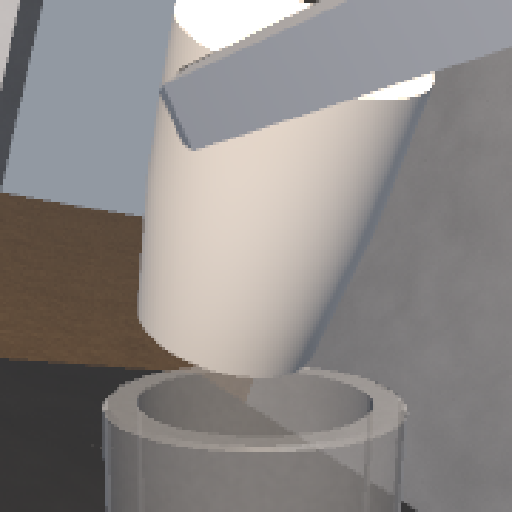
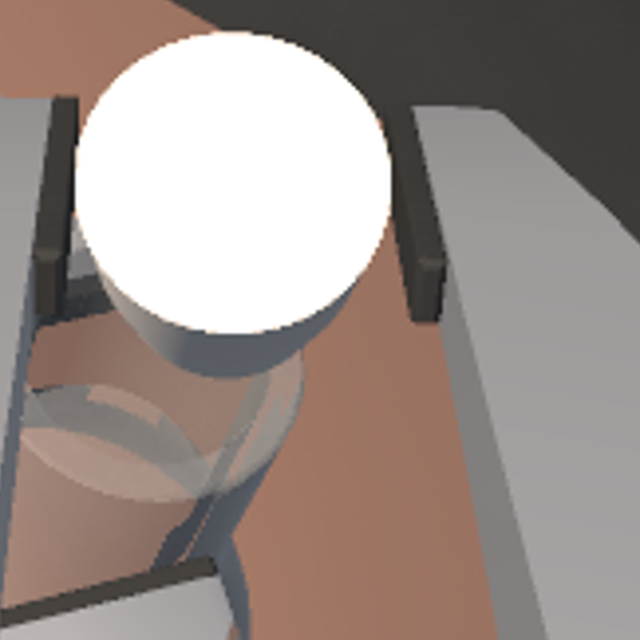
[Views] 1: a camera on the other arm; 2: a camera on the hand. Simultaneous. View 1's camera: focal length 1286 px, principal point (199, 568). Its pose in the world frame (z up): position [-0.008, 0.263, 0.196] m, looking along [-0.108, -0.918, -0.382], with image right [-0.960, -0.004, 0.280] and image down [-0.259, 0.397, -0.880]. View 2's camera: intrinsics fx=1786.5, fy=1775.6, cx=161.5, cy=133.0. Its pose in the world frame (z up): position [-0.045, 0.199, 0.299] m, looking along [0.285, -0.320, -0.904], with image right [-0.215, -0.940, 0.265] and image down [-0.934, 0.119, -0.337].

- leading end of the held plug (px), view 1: (226, 326)
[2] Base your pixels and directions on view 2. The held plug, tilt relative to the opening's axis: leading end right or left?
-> right
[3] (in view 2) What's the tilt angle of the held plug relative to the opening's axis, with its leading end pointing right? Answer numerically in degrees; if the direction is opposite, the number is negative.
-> +5
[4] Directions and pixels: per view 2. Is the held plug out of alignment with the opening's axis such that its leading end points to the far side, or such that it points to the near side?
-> far side
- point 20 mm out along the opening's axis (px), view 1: (258, 153)
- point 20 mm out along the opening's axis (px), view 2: (201, 204)
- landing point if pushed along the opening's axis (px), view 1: (226, 381)
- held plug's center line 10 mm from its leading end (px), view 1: (255, 222)
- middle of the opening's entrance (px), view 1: (254, 400)
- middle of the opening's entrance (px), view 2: (146, 346)
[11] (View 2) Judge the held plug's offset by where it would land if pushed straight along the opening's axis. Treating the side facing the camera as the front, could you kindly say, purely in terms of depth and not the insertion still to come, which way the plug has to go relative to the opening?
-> Toward the front
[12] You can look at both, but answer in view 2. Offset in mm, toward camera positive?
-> -5.5 mm
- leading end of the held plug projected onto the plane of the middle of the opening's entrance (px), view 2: (211, 309)
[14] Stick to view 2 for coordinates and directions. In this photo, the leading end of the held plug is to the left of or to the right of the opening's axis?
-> right
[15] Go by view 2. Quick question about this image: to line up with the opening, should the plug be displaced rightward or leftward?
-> It should be displaced leftward.
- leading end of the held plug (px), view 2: (225, 277)
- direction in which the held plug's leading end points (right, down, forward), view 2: [0.02, 0.33, 0.94]
